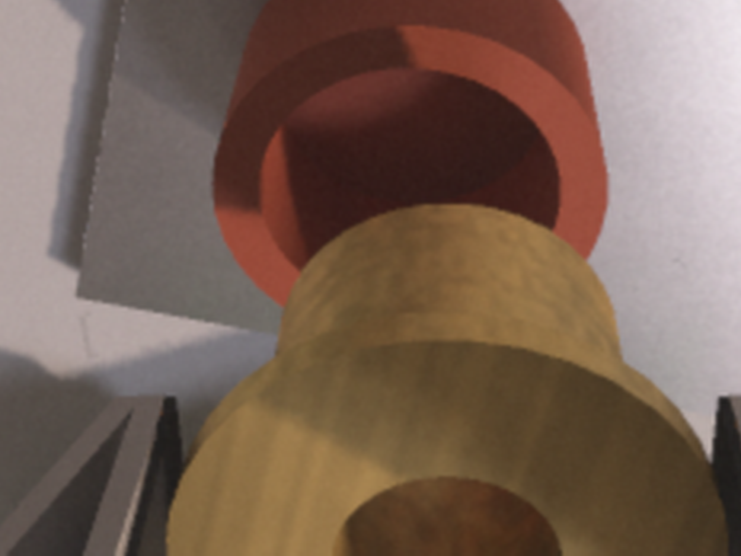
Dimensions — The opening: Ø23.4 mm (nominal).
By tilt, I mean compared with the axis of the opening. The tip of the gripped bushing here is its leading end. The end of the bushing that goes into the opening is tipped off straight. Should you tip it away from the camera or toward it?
toward
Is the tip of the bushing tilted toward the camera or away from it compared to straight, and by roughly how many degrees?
Away from the camera, 3°
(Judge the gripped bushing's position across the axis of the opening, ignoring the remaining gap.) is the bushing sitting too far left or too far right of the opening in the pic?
too far right
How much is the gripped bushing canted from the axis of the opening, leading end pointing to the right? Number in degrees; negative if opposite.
0
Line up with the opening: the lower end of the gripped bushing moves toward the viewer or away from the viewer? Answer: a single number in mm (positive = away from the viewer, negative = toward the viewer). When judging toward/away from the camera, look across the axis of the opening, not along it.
-2
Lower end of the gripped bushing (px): (448, 345)
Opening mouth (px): (410, 195)
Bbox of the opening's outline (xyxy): [259, 69, 560, 310]
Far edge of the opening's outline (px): (408, 311)
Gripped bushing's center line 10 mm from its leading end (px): (447, 470)
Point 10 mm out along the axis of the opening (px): (406, 293)
